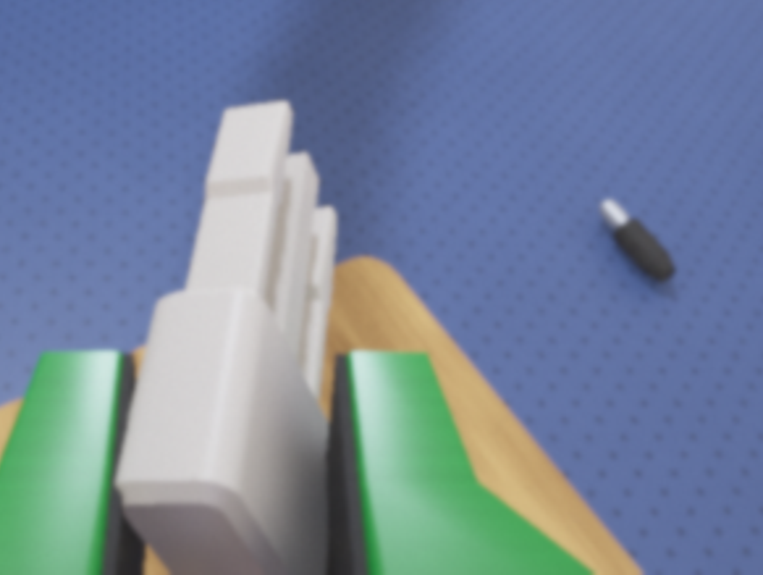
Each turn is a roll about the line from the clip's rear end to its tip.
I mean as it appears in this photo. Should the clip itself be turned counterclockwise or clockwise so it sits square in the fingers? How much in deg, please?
19 degrees clockwise
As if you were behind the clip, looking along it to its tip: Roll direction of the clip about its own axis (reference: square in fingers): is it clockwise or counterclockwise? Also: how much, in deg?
19 degrees counterclockwise
